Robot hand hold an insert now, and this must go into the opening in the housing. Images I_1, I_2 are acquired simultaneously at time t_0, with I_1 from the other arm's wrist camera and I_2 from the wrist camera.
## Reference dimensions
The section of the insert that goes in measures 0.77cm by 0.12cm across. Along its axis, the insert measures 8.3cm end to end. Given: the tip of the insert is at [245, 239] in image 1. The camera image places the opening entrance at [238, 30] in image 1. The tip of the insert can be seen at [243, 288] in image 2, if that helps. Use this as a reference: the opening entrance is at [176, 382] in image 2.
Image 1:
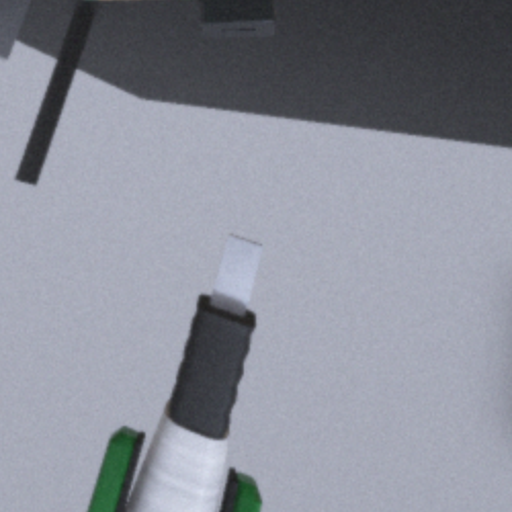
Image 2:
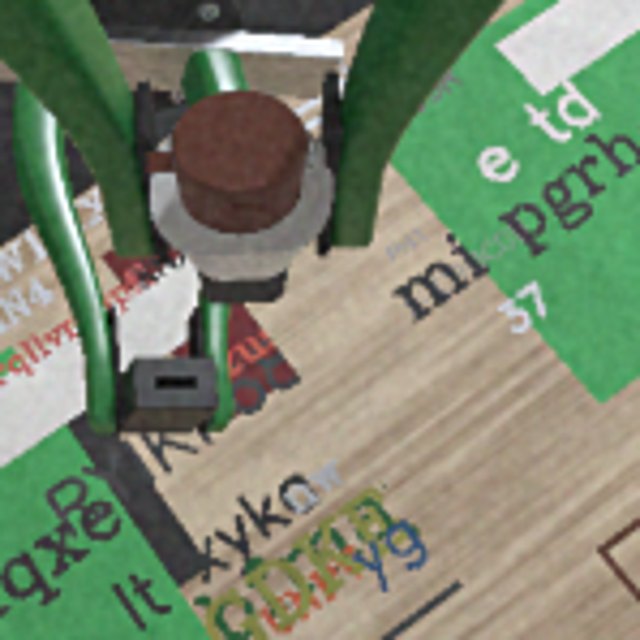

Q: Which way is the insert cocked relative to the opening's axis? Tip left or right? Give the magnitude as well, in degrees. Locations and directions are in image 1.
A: right, 18°
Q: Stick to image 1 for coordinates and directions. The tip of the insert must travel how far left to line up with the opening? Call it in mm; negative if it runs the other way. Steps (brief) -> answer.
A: Tip at [245, 239], opening at [238, 30]
Gap along the axis ≈ 48.2 mm
Pushed straight in, it lands at [238, 27]
Its miss has a component of 0.2 px left
Scale that way ≈ 4.07 px/mm
Offset = 0.2 / 4.07 = 0.0 mm
Answer: 0.0
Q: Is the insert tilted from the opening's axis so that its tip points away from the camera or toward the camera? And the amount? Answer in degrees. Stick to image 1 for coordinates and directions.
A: toward, 11°
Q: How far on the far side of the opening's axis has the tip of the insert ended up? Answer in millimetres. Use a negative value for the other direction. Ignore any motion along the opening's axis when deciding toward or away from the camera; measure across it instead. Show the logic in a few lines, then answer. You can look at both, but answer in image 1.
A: Image 1: tip at [245, 239], opening at [238, 30]
Image 2: tip at [243, 288], opening at [176, 382]
Let g be the gap along the axis, d the offset away from image 1's camera, and s the offset to the right in image 1
s ≈ 0.0 mm
In image 1 it looks 45.1 mm out along the axis: 0.95 g + 0.31 d = 45.1
In image 2 it looks 19.1 mm out along the axis: 0.36 g - 0.69 d + 0.62 s = 19.1
Solving: g = 48.3 mm, d = -2.5 mm
Answer: -2.5
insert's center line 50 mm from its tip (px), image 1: [179, 482]
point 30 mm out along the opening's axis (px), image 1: [243, 154]
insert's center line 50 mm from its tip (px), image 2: [241, 219]
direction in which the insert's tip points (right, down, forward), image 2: [0.09, 0.13, 0.99]
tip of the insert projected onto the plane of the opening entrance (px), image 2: [175, 371]
